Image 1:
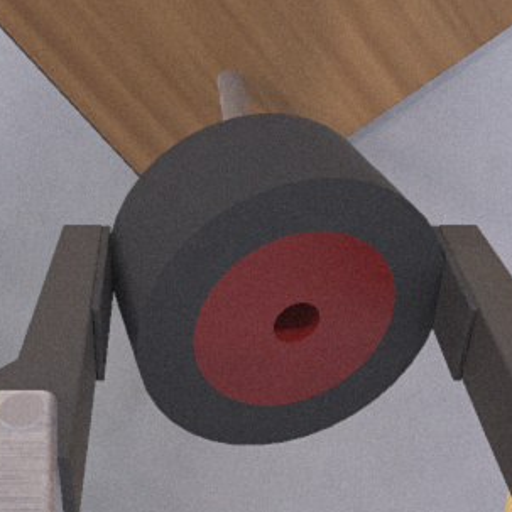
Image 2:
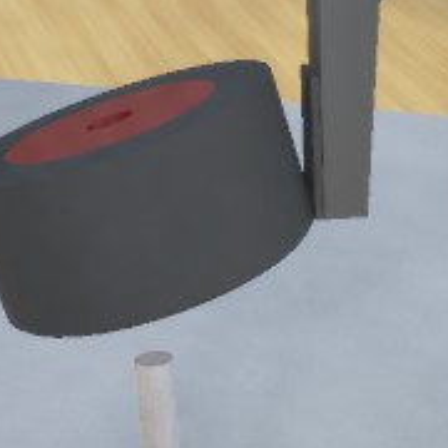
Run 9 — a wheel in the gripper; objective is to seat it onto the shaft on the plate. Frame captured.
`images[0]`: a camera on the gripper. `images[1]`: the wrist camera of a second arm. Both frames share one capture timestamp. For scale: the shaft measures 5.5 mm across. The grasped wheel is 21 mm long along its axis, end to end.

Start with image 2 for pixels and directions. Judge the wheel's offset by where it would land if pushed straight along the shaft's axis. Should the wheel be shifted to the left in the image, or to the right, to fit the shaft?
It should be shifted to the left.
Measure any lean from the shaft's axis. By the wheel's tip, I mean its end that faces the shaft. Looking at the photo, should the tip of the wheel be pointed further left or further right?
It should be pointed further left.
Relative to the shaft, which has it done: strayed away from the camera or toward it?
away
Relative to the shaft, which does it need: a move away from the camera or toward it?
toward
